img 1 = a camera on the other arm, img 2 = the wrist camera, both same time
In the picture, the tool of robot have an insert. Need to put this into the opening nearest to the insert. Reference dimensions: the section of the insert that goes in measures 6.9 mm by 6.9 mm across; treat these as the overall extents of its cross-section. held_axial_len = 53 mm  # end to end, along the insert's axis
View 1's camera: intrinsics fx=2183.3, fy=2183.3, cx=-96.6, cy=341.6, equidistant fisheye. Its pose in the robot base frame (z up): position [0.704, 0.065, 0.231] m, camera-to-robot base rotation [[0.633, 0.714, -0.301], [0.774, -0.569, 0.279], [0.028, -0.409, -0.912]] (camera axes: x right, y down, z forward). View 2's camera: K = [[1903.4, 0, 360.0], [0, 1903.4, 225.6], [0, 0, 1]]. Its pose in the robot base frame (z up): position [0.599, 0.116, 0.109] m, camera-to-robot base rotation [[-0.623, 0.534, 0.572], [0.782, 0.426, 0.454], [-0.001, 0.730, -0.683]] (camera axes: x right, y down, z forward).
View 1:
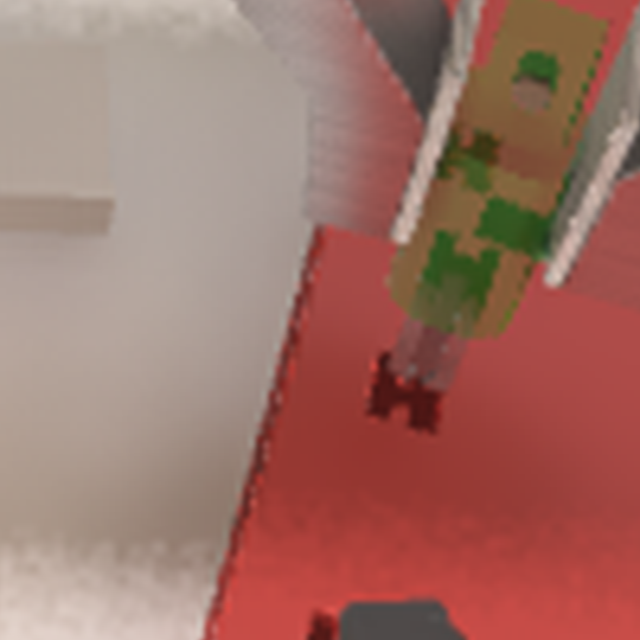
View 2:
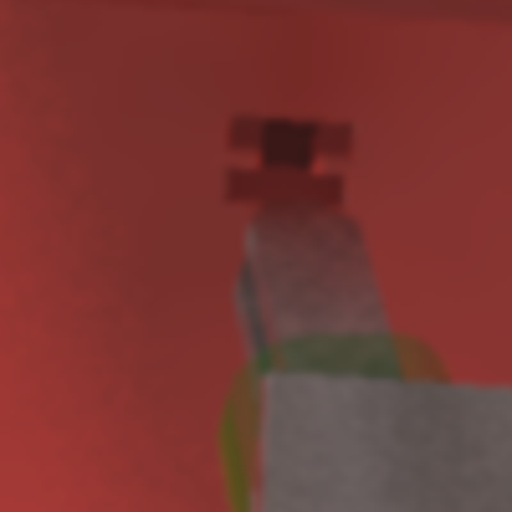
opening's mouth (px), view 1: (408, 391)
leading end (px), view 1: (419, 372)
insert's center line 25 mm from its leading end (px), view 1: (478, 224)
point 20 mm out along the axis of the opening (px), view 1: (454, 313)
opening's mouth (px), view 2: (288, 164)
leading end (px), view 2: (285, 220)
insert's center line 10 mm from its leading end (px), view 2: (314, 335)
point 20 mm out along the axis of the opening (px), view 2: (279, 404)
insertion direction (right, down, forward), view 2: [0.00, -0.73, 0.68]
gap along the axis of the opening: 5 mm
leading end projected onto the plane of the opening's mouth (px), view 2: (288, 164)
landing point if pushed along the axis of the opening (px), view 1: (407, 391)

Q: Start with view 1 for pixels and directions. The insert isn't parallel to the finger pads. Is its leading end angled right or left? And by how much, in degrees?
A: 1 deg left

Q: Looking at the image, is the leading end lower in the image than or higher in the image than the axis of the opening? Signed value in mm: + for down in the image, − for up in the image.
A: 0

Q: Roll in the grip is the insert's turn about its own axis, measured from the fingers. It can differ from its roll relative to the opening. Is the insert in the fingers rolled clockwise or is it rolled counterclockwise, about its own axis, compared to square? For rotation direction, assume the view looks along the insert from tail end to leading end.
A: clockwise

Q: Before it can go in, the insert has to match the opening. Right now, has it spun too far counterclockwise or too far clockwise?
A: clockwise

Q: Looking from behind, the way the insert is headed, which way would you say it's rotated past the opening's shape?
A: Clockwise.

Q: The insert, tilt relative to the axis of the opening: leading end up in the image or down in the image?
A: down
